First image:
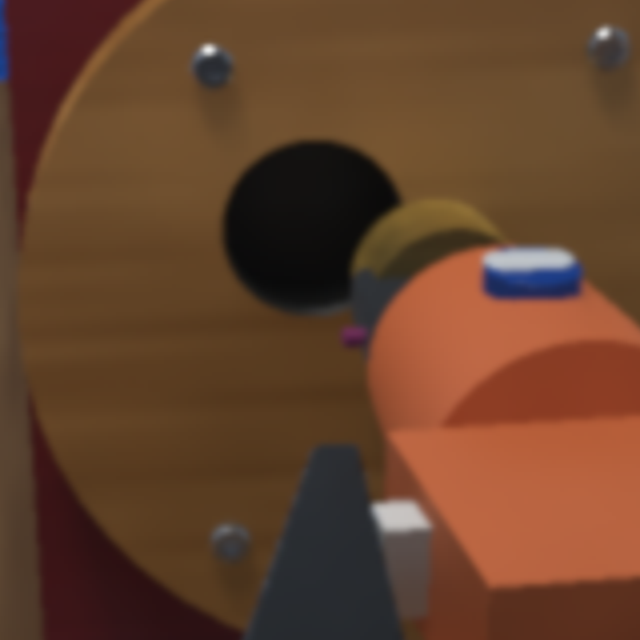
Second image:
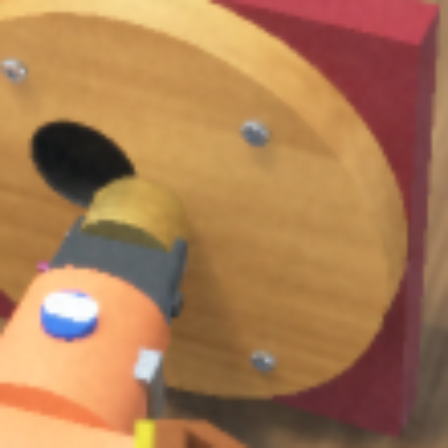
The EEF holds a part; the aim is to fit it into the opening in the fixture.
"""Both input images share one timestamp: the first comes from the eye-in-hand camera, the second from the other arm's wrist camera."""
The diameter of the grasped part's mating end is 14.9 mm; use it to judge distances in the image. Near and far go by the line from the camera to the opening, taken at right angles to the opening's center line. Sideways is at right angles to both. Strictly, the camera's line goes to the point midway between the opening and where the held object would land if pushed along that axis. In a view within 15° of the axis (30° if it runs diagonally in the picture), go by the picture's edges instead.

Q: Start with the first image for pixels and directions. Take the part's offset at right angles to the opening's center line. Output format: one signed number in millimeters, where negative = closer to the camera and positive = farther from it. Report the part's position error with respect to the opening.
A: 7
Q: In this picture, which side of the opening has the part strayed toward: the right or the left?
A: It has strayed toward the right.
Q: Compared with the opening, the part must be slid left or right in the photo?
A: Left
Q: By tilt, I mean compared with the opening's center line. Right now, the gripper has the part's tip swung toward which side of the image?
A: Left
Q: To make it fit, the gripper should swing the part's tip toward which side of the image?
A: Right
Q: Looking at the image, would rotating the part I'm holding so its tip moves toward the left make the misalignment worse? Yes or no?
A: Yes
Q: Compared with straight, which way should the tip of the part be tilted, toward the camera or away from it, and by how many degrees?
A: Away from the camera, 6°
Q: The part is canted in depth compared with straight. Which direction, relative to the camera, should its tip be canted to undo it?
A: Away from the camera
